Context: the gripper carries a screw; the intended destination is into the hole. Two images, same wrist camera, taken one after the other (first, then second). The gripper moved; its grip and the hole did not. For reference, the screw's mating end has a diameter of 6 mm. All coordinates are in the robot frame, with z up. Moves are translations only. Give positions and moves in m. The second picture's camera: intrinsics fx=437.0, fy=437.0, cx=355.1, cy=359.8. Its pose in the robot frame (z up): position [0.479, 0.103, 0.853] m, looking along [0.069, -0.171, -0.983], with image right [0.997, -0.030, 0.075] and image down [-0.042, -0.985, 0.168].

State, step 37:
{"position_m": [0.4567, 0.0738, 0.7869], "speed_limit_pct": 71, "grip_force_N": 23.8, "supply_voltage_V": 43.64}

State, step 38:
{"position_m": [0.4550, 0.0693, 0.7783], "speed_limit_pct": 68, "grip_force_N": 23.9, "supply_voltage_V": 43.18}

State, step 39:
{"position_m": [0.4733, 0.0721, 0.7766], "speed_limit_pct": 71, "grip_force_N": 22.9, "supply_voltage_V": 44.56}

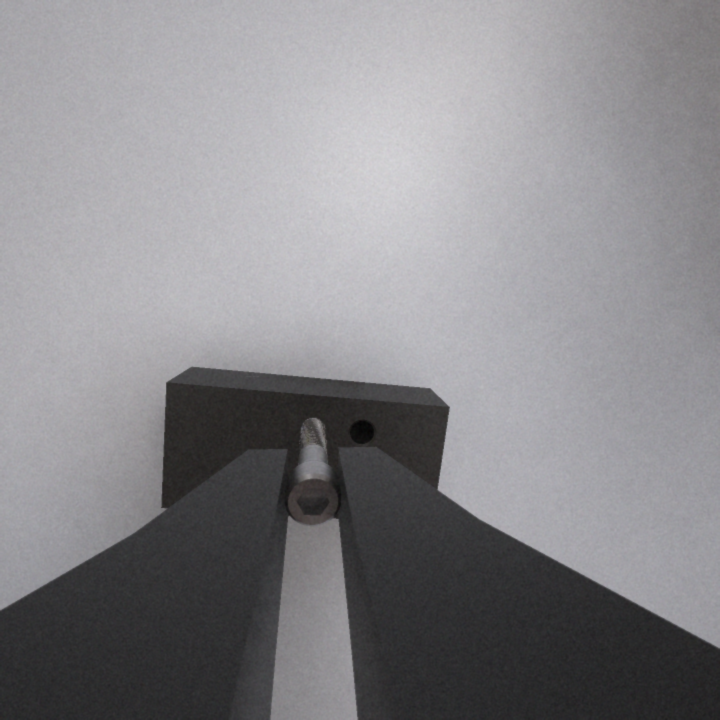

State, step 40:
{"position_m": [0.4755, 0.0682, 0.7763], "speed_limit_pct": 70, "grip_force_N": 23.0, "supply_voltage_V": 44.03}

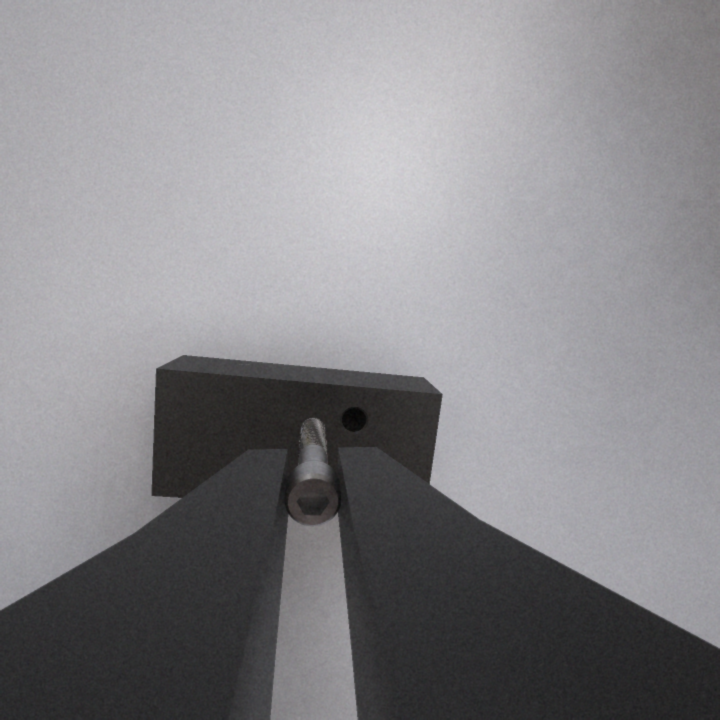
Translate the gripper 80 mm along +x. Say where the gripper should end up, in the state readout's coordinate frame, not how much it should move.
[0.5555, 0.0682, 0.7763]
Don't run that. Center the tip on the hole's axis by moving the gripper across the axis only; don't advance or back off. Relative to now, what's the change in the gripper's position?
[0.0109, -0.0024, 0.0000]
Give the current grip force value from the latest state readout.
23.0 N
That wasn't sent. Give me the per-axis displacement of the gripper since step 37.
[0.0188, -0.0056, -0.0106]
